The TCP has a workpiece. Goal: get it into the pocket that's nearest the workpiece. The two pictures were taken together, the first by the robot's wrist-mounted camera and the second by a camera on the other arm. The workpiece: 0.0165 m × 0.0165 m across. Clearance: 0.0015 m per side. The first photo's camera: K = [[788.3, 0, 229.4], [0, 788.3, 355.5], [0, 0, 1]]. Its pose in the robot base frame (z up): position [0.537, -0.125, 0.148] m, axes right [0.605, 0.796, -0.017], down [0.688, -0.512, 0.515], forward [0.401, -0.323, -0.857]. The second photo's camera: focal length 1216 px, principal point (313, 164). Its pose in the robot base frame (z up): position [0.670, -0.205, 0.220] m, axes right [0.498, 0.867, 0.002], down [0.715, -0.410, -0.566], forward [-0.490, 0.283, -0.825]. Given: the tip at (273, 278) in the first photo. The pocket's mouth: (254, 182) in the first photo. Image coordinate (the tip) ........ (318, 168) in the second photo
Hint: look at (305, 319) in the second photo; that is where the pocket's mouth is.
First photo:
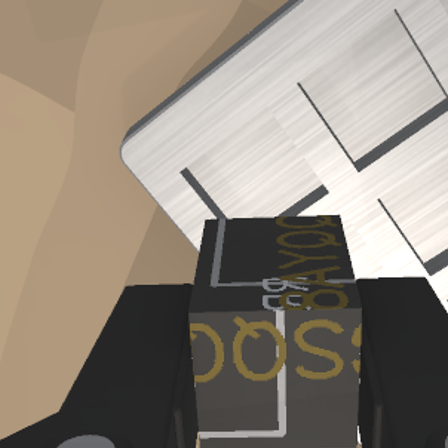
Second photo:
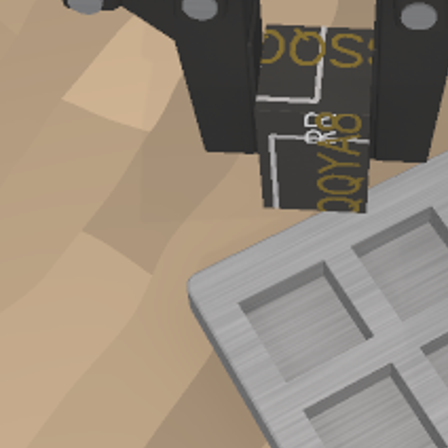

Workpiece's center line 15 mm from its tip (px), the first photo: (275, 334)
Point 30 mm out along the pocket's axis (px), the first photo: (257, 248)
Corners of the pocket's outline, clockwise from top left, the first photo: (179, 172), (266, 105), (329, 192), (244, 252)
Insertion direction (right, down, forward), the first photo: [0.02, -0.51, 0.86]
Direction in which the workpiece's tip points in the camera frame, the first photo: [0.04, -0.50, 0.86]
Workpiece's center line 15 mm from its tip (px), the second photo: (317, 112)
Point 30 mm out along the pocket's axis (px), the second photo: (305, 240)
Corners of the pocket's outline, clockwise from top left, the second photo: (237, 302), (323, 259), (374, 336), (286, 382)
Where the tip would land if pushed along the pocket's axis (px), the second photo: (317, 305)
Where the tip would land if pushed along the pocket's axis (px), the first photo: (265, 164)
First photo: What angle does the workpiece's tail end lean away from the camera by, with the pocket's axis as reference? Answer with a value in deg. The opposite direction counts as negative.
-1
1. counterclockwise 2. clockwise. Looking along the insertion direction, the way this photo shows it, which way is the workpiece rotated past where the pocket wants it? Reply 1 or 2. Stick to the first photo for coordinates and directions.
2
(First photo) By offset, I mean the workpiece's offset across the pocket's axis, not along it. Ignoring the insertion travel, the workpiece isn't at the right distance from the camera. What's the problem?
It's too close to the camera.
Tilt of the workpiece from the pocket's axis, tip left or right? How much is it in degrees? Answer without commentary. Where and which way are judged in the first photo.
1° right
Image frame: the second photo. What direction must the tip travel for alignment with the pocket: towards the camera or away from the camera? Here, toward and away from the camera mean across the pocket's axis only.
Towards
